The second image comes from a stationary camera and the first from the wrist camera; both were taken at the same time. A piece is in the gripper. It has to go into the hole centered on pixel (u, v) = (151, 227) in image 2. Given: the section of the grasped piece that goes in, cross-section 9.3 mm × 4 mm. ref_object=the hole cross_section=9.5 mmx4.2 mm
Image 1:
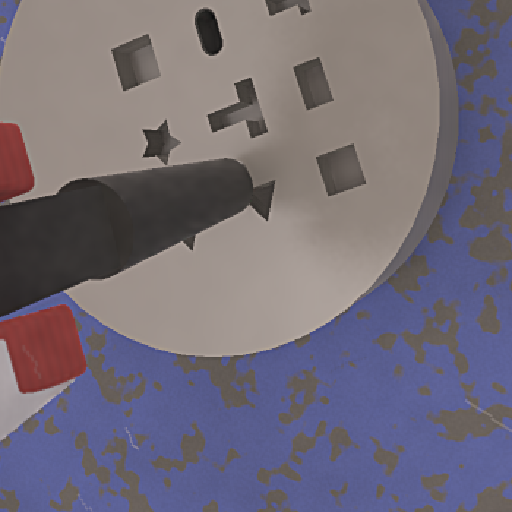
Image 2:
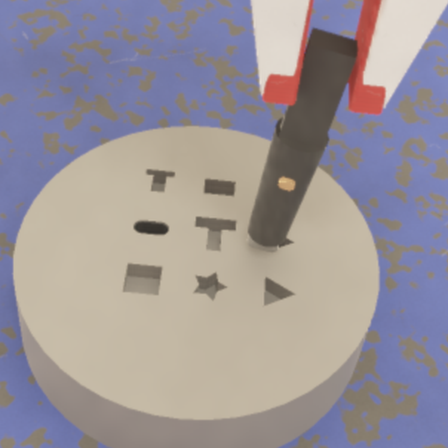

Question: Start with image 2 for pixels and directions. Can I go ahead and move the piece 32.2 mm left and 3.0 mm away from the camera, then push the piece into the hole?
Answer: No. Tilt the piece's back end 6° left, pivoting on its tip. Twist it 7° counterclockwise, as seen from its back end. Then make that move, and slide it straight in.

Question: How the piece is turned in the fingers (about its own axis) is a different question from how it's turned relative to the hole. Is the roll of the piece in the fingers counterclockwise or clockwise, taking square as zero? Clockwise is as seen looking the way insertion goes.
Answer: clockwise

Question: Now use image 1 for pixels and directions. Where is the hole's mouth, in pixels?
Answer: [208, 31]

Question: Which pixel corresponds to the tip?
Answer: [241, 182]

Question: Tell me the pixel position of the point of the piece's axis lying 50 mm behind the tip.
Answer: [74, 234]

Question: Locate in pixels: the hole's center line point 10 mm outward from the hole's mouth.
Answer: [181, 21]

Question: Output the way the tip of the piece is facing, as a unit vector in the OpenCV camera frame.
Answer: [0.20, -0.10, 0.97]

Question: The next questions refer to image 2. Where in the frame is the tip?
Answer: [262, 244]

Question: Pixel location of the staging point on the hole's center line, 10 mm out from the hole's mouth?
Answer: [152, 205]

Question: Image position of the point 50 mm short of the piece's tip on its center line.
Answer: [305, 124]

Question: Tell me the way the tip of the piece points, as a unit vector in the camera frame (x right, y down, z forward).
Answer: [-0.23, 0.66, 0.71]

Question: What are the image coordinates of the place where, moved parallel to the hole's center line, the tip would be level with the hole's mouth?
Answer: [262, 246]

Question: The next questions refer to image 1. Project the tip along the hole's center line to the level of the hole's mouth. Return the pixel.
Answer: [242, 182]
